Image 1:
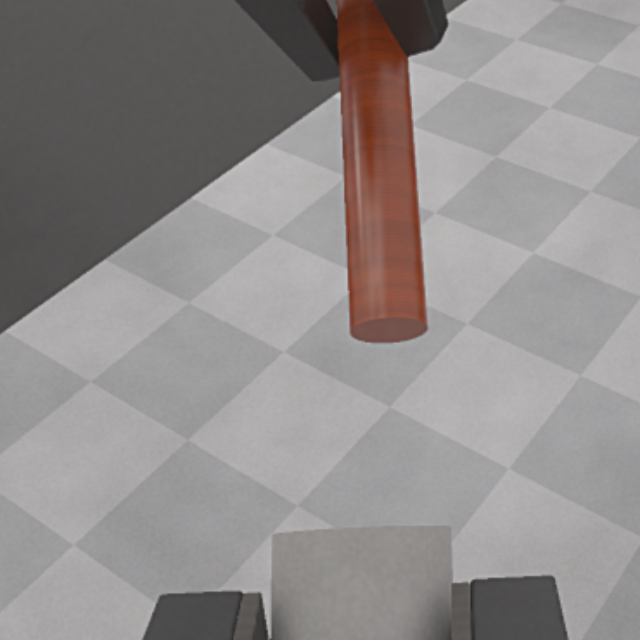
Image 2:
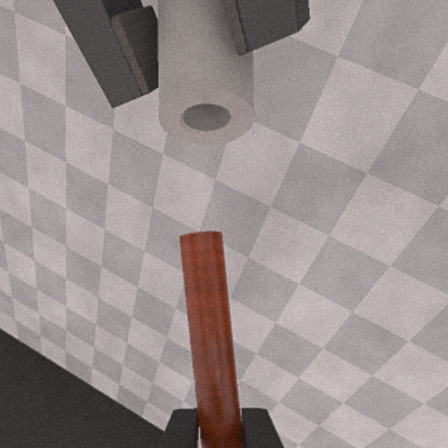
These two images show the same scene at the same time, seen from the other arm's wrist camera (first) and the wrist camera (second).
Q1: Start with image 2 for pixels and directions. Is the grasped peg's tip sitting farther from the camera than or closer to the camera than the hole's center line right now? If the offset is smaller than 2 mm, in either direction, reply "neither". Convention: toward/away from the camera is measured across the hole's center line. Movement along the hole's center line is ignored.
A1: farther
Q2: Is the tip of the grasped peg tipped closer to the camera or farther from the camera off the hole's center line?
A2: closer
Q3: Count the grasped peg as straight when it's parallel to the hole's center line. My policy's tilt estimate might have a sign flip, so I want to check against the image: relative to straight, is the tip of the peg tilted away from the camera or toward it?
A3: The tip is tilted toward the camera.
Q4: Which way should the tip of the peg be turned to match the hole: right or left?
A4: Right
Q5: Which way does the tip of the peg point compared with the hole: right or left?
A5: Left
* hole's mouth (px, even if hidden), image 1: [362, 531]
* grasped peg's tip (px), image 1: [389, 330]
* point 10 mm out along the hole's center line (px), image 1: [361, 444]
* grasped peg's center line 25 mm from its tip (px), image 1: [379, 159]
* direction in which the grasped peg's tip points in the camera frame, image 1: [0.09, 0.89, -0.44]
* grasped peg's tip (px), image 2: [200, 235]
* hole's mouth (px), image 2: [206, 121]
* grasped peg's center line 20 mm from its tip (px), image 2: [209, 321]
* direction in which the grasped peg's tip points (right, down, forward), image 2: [-0.10, -0.99, -0.04]
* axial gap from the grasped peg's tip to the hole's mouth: 25 mm
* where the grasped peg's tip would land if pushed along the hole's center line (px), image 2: [199, 131]
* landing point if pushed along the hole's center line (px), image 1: [393, 530]
